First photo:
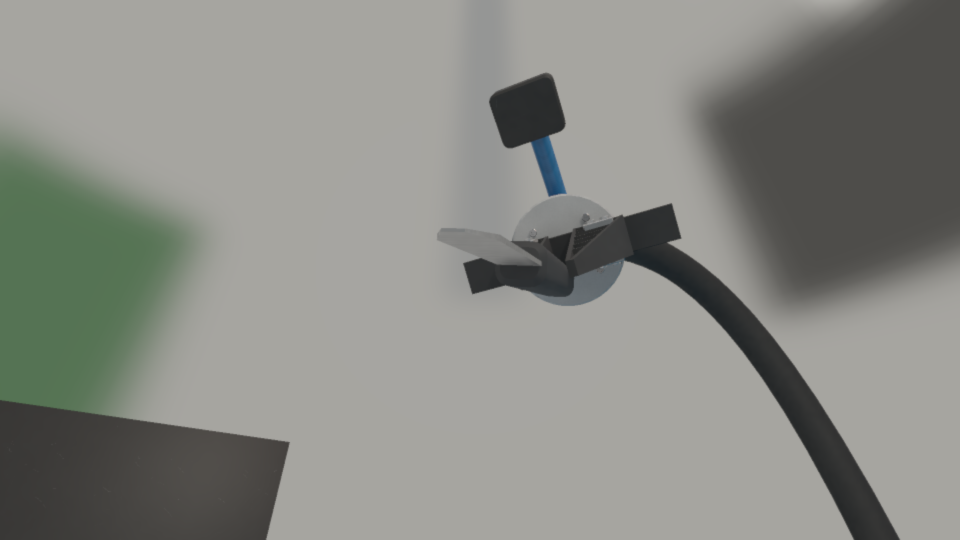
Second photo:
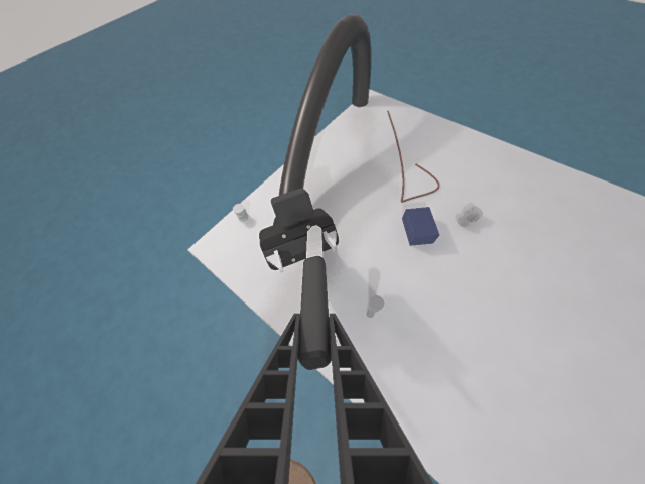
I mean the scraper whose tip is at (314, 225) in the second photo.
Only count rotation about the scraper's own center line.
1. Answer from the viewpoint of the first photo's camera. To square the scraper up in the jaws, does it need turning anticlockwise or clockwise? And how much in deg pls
Anticlockwise, 17°

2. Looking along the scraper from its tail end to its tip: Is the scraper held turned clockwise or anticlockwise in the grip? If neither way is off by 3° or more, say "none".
Anticlockwise

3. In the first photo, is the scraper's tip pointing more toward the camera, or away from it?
Toward

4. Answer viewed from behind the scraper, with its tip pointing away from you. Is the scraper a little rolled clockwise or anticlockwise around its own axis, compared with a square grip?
Anticlockwise

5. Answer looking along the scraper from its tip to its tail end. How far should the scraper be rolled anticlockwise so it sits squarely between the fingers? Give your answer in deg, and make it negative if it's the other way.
17
